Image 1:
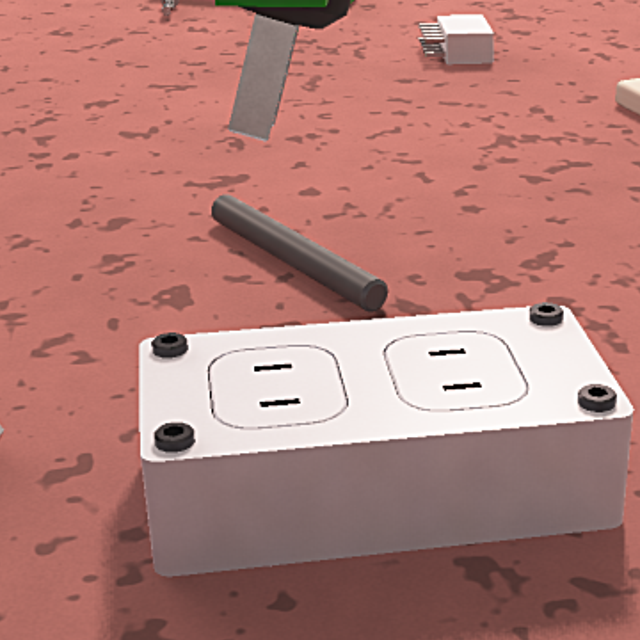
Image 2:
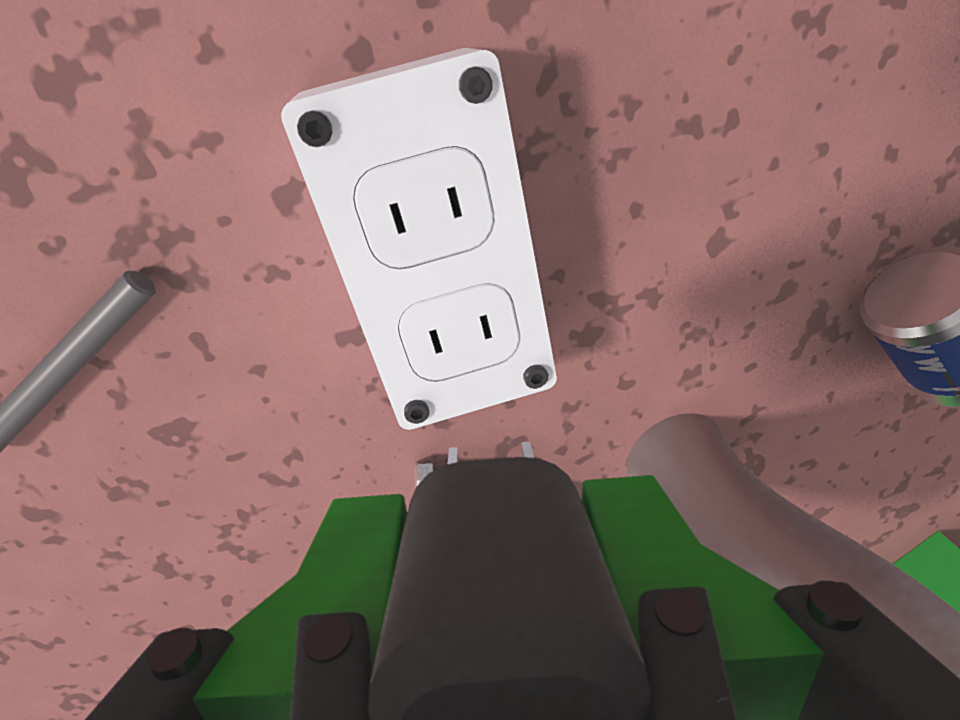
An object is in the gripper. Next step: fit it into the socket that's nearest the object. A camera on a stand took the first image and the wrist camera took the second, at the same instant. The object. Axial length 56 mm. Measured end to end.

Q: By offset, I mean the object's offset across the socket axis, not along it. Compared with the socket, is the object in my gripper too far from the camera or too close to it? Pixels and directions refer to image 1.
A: It's too far from the camera.
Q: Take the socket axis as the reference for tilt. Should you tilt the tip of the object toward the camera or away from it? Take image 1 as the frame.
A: away
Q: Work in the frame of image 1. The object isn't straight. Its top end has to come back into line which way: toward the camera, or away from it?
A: toward
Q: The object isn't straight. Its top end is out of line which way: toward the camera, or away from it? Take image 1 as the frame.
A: away
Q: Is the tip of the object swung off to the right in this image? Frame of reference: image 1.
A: No.
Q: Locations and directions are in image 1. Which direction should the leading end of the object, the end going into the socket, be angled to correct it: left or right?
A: right
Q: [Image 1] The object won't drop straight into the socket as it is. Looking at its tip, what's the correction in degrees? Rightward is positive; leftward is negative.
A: +17°
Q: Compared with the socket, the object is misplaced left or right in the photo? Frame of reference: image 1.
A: Left
